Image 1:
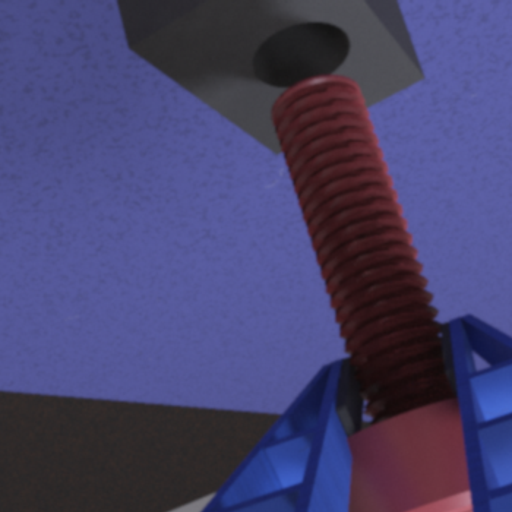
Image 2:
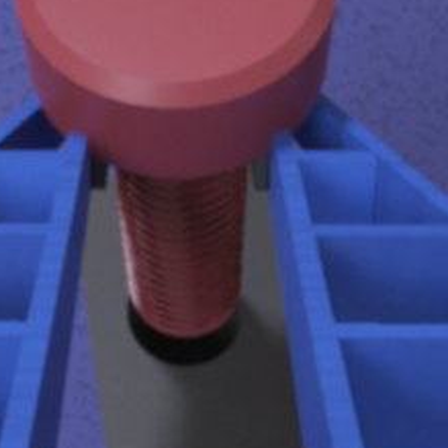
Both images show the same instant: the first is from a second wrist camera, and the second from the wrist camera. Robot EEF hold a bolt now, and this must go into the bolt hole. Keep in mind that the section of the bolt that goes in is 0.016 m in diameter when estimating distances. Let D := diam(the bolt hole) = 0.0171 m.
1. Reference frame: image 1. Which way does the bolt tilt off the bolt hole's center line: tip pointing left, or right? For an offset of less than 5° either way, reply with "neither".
neither
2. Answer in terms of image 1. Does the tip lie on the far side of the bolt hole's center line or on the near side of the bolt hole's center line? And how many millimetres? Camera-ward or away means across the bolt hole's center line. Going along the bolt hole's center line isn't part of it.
Near side, 0.1 mm
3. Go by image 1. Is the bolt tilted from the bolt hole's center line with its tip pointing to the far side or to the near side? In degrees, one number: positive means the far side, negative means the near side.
-1
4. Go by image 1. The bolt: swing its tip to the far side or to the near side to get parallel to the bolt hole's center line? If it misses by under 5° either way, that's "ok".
ok
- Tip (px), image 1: (315, 101)
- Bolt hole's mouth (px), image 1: (301, 56)
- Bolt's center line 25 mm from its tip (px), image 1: (359, 235)
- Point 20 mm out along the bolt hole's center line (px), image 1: (333, 158)
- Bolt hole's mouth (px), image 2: (184, 310)
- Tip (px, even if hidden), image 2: (185, 285)
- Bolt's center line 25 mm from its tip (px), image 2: (182, 199)
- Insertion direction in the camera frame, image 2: [0.03, 0.54, 0.84]
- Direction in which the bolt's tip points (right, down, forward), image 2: [0.05, 0.56, 0.83]
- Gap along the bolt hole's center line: 9.1 mm
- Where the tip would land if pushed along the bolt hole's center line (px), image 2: (185, 310)
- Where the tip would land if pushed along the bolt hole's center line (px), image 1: (300, 56)
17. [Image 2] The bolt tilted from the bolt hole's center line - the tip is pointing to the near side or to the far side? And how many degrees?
Near side, 1°
